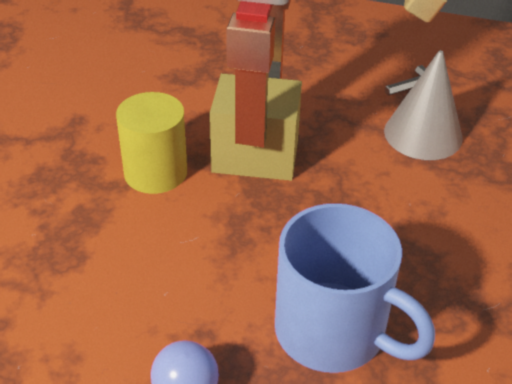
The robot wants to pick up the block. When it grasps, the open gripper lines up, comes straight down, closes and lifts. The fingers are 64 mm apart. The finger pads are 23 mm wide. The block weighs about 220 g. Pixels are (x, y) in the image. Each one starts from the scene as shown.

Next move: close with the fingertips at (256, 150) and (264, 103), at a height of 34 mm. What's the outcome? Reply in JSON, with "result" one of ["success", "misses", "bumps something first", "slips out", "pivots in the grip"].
{"result": "success"}

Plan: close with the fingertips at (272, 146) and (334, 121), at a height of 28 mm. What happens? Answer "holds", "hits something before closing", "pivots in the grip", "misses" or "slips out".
hits something before closing

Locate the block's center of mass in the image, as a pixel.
(256, 127)
